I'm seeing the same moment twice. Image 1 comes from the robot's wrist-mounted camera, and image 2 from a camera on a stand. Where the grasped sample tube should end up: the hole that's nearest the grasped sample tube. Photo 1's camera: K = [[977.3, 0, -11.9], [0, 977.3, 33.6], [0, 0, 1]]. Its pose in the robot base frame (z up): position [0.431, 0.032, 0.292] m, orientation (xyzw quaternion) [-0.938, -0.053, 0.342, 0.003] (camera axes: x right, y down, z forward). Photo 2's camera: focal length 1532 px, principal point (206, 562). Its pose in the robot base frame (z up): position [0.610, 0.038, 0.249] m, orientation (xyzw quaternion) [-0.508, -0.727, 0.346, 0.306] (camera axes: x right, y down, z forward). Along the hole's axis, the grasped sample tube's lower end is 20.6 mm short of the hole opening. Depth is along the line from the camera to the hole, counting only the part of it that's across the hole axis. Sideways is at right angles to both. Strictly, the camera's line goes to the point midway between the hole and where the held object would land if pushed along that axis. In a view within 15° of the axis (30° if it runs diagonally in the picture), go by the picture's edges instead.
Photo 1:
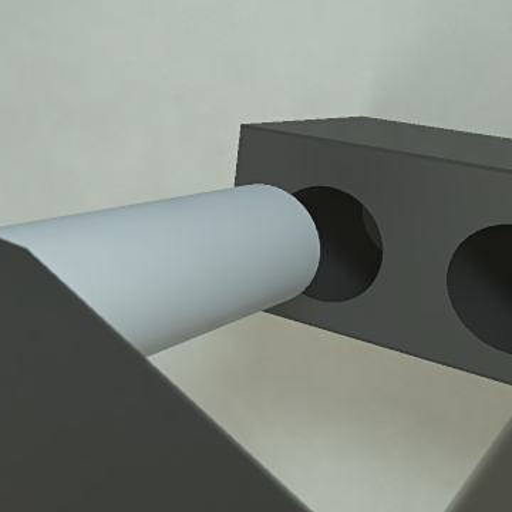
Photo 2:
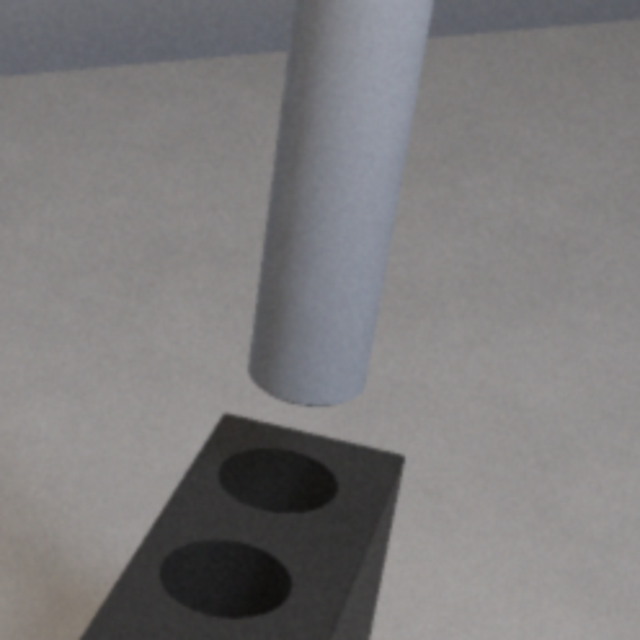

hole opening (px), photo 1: (324, 243)
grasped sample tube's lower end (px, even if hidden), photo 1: (264, 242)
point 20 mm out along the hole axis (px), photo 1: (284, 256)
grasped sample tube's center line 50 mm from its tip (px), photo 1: (126, 281)
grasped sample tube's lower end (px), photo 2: (306, 379)
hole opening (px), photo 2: (278, 479)
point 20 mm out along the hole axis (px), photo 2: (291, 389)
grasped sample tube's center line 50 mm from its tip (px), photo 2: (345, 121)
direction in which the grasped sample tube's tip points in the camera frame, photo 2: [-0.10, 0.81, 0.58]
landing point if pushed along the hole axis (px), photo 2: (292, 472)
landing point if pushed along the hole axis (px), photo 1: (306, 230)
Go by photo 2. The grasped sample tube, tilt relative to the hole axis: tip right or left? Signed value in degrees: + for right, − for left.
0
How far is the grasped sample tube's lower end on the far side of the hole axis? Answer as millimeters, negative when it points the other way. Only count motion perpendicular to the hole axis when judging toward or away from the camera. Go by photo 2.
3.5
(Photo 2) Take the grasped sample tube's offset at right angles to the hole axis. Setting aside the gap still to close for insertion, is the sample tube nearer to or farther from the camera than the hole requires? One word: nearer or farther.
farther
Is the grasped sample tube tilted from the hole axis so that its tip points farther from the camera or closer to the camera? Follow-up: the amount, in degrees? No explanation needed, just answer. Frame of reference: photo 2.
0°
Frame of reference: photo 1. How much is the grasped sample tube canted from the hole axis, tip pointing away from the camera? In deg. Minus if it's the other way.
0
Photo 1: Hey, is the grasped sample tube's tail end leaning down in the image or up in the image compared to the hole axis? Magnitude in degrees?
0°
